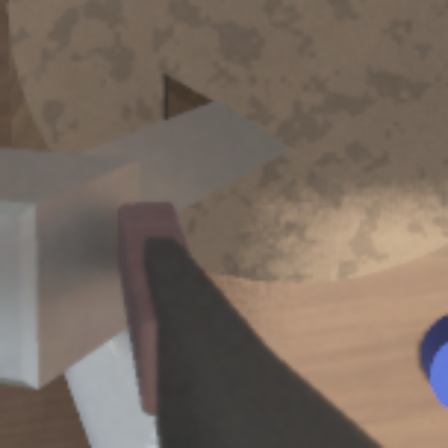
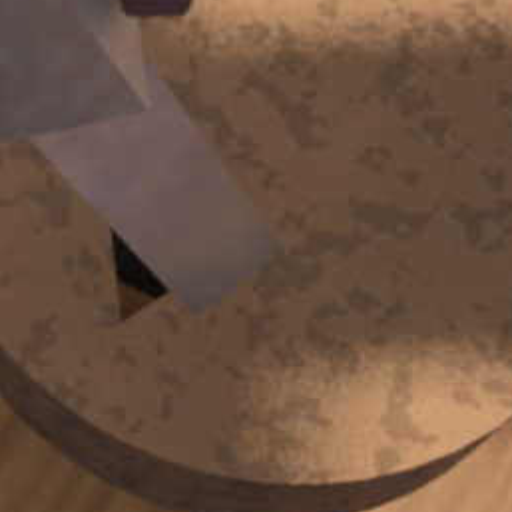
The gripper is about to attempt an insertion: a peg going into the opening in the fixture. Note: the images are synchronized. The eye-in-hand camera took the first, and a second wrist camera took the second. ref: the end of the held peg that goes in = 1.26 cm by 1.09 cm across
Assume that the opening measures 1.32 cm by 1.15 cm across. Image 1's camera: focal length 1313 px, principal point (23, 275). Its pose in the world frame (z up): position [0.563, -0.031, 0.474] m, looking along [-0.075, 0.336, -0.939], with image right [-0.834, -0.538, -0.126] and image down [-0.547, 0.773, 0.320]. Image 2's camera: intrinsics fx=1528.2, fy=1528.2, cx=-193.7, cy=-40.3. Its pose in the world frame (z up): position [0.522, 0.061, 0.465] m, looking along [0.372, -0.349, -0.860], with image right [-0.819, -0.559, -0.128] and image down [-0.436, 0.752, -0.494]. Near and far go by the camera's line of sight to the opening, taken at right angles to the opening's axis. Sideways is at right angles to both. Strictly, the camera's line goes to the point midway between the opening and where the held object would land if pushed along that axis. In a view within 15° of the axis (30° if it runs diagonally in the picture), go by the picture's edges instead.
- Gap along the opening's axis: 8.2 mm
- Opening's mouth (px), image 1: (190, 118)
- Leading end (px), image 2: (218, 259)
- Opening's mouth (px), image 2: (147, 267)
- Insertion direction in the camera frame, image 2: [0.13, 0.49, 0.86]
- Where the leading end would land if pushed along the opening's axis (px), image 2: (211, 282)

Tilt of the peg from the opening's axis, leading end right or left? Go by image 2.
Right

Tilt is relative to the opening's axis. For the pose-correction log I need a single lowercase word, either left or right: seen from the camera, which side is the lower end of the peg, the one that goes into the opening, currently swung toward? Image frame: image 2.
right
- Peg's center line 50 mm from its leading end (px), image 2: (68, 74)
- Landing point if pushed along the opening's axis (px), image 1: (240, 132)
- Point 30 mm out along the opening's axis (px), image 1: (188, 167)
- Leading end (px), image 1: (242, 145)
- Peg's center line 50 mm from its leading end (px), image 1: (89, 220)
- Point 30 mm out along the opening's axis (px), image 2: (165, 174)

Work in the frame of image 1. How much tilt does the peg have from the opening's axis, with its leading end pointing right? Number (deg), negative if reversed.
21

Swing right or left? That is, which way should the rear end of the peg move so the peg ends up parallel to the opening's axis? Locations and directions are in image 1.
Right

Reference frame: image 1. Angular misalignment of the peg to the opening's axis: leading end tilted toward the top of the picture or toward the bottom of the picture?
Down
